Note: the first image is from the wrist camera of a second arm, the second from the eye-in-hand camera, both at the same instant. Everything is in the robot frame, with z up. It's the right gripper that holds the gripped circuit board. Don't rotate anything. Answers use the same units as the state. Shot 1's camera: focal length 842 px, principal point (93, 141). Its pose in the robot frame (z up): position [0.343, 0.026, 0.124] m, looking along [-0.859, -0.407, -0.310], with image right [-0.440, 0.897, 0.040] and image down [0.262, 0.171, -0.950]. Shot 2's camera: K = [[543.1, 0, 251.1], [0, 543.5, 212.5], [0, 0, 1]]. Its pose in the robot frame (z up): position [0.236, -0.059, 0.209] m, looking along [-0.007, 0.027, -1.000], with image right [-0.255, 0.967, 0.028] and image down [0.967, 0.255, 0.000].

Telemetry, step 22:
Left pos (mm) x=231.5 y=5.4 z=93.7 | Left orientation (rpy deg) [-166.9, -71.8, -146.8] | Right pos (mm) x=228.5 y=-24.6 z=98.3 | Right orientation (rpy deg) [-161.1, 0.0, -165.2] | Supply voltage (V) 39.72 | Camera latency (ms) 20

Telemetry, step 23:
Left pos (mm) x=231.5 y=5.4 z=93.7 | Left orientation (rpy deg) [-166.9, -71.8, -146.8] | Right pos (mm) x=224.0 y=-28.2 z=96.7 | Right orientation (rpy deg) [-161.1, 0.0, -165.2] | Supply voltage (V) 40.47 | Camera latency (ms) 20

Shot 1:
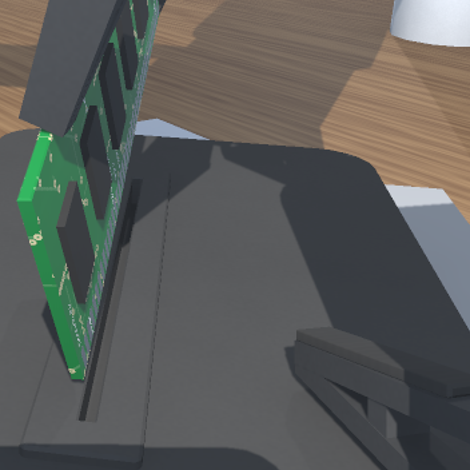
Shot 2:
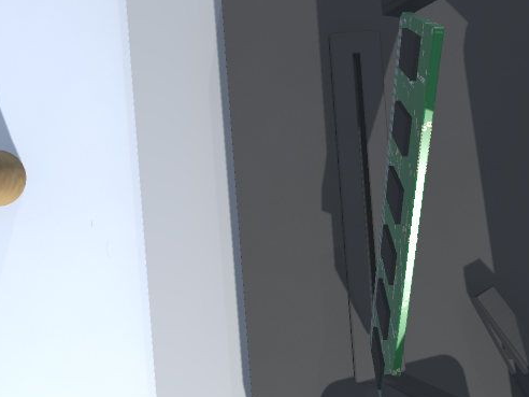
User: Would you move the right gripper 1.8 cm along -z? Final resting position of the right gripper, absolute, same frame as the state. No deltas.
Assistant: x=224.0 y=-28.2 z=78.7
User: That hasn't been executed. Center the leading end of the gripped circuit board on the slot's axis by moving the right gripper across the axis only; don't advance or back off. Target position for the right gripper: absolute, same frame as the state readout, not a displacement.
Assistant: x=225.9 y=-27.5 z=96.7
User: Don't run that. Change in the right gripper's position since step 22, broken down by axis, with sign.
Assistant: x=-4.5 y=-3.6 z=-1.6
